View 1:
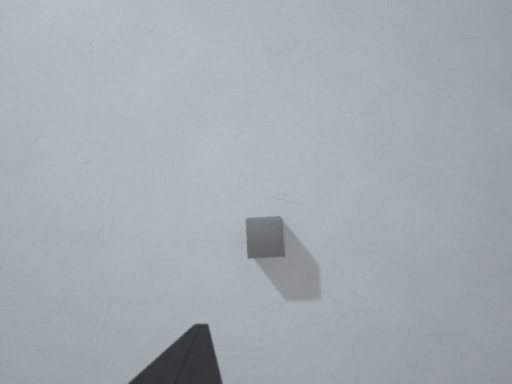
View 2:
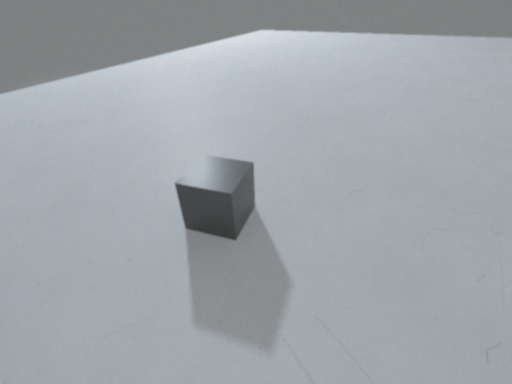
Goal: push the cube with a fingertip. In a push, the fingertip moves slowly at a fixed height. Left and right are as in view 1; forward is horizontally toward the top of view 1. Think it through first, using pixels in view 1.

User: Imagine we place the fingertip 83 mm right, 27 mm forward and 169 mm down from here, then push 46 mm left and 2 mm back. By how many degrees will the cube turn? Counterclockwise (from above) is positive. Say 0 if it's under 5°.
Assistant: Center of mass: (264, 236)
Path: (316, 220) to (268, 223)
Looking along the push, its line passes 13 mm right of the center of mass.
Pushing on the right turns it counterclockwise.
Answer: 27
